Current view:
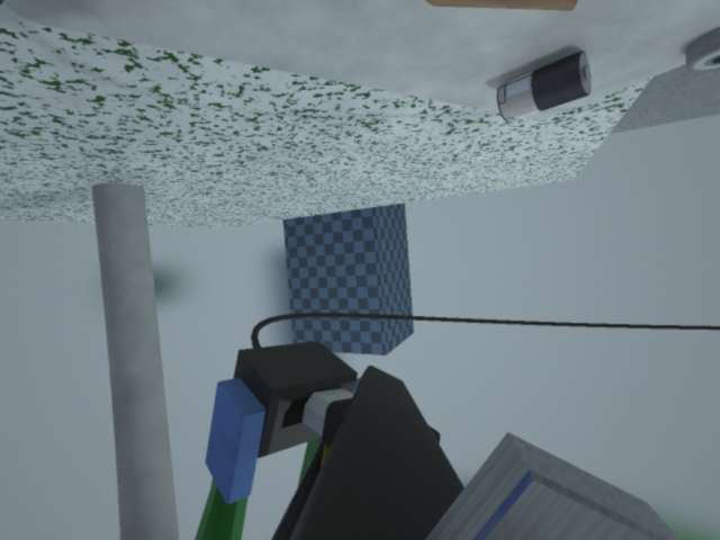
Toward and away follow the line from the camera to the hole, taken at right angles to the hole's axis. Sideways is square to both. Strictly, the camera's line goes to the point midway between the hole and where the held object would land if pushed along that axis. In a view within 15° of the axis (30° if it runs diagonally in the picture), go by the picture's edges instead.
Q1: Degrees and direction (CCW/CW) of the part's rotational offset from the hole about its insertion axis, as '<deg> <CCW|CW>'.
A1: 4 CW
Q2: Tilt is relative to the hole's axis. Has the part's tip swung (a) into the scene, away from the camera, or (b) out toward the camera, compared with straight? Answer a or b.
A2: a
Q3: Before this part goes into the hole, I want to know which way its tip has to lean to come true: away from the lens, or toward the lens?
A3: Toward the lens
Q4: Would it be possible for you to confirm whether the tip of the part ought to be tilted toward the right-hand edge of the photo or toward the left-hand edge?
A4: It ought to be tilted toward the right-hand edge.
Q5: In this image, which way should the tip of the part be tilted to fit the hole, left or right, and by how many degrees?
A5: Right, 9 degrees
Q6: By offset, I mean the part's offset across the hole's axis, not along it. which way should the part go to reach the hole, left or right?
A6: left
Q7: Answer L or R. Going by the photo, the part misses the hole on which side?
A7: R
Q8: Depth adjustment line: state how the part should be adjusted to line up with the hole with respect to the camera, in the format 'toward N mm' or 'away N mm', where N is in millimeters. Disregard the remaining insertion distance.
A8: toward 3.8 mm
